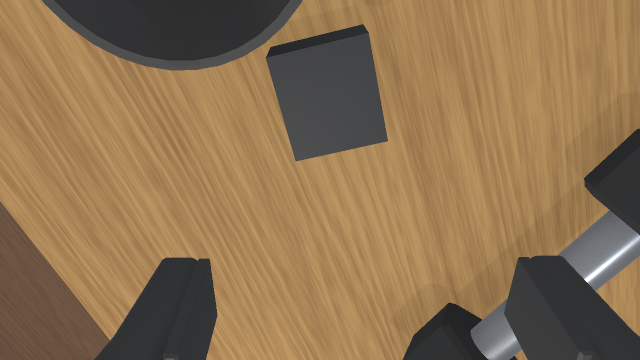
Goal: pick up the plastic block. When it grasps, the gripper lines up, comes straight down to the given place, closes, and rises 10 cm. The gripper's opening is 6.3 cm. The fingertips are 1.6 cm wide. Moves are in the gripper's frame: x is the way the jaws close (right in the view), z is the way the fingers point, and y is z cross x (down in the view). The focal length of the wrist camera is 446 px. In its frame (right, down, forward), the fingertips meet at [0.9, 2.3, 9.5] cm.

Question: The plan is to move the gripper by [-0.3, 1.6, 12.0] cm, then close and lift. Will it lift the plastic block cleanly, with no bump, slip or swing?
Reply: Yes
